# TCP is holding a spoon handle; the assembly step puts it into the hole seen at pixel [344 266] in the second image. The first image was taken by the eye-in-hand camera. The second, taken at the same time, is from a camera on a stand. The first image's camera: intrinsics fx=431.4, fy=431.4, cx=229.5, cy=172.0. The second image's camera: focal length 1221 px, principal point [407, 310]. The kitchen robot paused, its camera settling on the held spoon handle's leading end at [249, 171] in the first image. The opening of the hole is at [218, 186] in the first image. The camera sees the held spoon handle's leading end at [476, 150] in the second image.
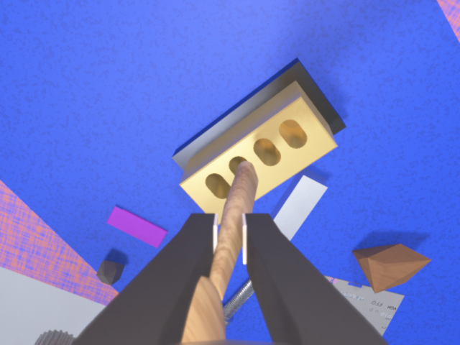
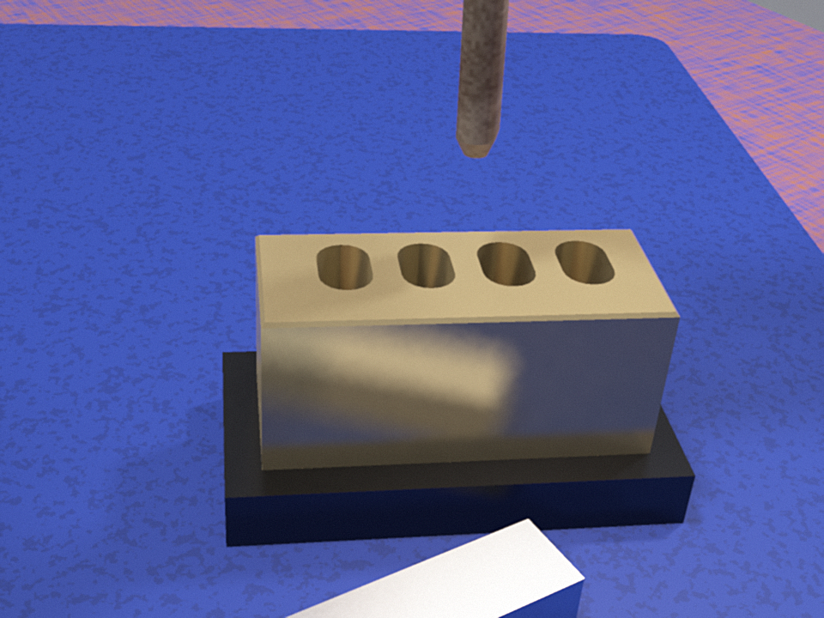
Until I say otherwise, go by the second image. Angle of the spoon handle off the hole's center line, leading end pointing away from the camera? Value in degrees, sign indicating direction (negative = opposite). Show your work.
If it were straight, the spoon handle would be seen about 64° from end-on
It's seen about 69° from end-on
Its rear end leans 69 - 64 = 5° away from the camera, so its leading end points toward the camera
Answer: -5
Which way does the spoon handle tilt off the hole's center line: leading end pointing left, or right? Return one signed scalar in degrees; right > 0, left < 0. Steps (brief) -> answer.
Leading end at [476, 150]
20 mm back along its center line: [482, 56]
If it were straight, that would be at [485, 60]
The difference has a component of 2.9 px left
At about 5.01 px/mm, that's 2.9 / 5.01 = 0.6 mm
Its rear end leans asin(0.6 / 20) = 2° that way, so its leading end points right
Answer: 2
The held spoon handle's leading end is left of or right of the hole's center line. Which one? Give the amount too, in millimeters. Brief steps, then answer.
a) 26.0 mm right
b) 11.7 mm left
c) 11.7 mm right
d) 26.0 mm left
Leading end at [476, 150], hole at [344, 266]
Gap along the axis ≈ 24.6 mm
Pushed straight in, it lands at [466, 251]
Its miss has a component of 120.6 px right
Scale that way ≈ 4.63 px/mm
Offset = 120.6 / 4.63 = 26.0 mm
Answer: a
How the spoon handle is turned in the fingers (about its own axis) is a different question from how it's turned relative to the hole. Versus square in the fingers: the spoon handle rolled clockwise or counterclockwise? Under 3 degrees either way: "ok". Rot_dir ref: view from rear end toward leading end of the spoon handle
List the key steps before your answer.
Across its leading end, its midline runs from [465, 149] to [488, 151]
Square in the fingers, that would run from [466, 148] to [487, 153]
So it's rolled about 19° counterclockwise
Answer: Counterclockwise
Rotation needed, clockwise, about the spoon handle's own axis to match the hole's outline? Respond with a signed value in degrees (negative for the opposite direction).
-19
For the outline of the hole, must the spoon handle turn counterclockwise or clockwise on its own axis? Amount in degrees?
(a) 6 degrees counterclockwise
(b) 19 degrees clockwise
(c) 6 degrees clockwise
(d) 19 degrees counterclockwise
d
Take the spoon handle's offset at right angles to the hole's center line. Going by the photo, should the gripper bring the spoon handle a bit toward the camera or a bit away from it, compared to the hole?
A bit toward the camera, 9.8 mm.
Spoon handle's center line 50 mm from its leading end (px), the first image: [236, 215]
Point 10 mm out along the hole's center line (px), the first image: [216, 194]
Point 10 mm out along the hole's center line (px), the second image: [345, 226]
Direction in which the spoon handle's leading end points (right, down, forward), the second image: [-0.03, 0.88, 0.47]
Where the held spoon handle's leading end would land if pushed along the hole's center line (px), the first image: [250, 153]
